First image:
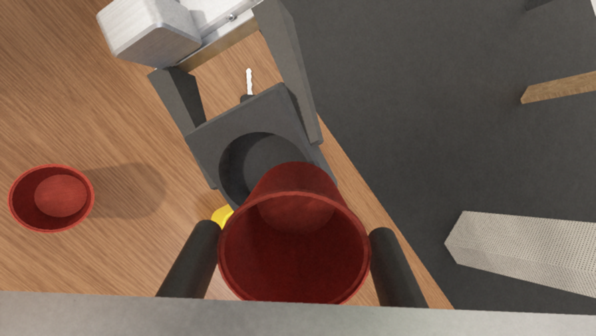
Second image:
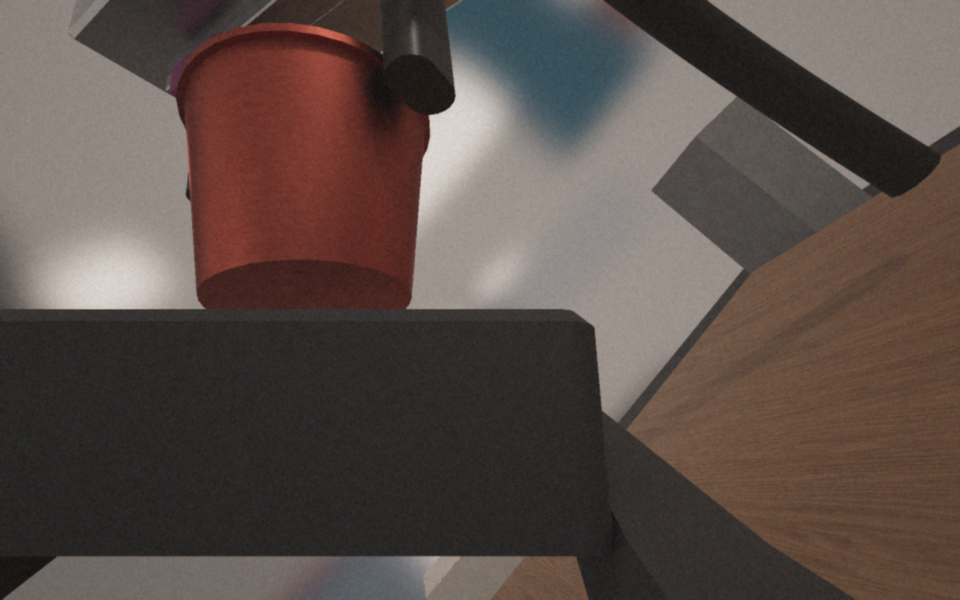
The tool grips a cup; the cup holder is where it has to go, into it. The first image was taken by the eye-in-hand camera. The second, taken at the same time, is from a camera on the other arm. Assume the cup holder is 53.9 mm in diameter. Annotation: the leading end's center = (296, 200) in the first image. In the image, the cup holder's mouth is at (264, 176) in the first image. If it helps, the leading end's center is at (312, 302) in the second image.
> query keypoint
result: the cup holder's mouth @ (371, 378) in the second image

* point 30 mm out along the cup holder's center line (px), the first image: (251, 204)
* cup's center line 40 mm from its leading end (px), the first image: (294, 248)
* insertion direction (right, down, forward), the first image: [0.11, -0.43, 0.89]
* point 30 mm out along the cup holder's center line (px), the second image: (383, 229)
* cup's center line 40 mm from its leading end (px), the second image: (314, 151)
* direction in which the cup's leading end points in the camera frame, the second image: [0.11, 0.93, -0.34]
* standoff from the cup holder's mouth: 19 mm
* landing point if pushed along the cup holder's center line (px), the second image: (300, 389)
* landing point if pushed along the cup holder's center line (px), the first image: (300, 182)

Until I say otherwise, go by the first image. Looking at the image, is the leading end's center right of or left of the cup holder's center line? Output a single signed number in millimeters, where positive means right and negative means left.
+21

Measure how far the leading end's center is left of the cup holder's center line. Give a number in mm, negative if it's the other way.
-21

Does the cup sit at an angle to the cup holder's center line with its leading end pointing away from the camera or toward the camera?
away

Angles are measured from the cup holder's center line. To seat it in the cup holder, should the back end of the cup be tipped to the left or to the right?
left

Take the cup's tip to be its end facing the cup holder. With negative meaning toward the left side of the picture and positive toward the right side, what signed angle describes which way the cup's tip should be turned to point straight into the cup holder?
+4.4°

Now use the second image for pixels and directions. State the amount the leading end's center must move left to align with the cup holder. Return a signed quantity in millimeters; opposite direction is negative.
-13

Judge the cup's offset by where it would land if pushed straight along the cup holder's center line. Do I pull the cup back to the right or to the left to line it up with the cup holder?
right
